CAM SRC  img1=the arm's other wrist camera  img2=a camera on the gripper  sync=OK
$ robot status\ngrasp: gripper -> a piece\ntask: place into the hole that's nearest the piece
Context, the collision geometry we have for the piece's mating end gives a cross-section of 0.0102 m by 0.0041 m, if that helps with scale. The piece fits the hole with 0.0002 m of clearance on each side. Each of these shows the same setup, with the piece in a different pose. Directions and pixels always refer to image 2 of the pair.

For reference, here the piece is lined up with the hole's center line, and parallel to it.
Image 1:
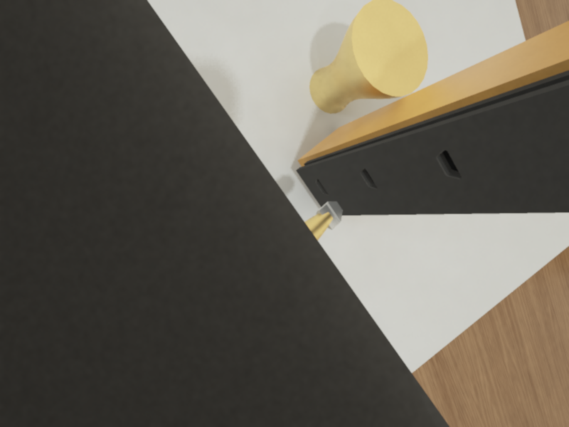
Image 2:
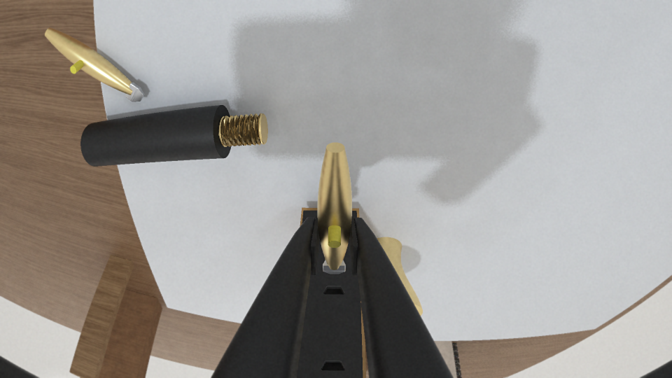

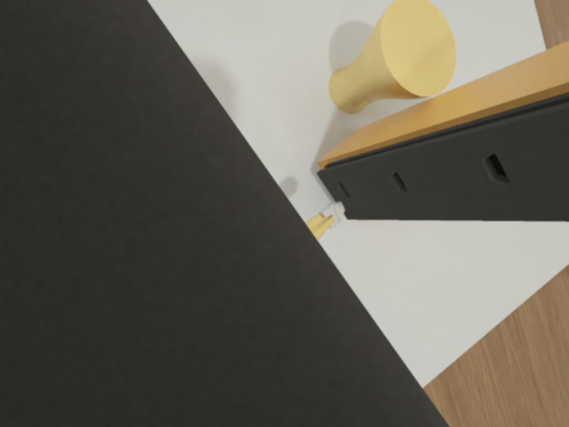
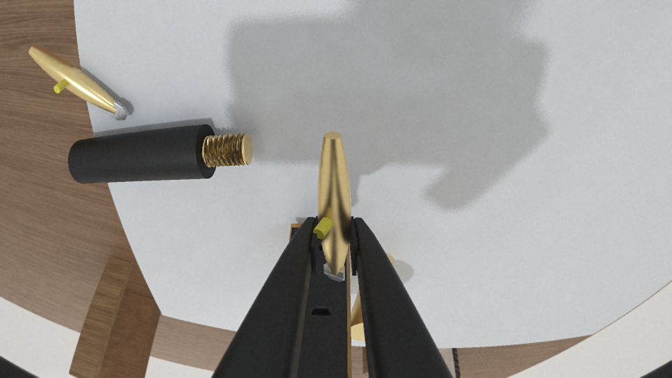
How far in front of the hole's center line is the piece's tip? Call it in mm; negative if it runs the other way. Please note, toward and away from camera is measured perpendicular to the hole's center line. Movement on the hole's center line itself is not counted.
-5.7
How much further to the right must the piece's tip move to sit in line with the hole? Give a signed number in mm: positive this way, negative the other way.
-7.8
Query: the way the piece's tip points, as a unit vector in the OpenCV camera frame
[0.02, 0.79, 0.61]
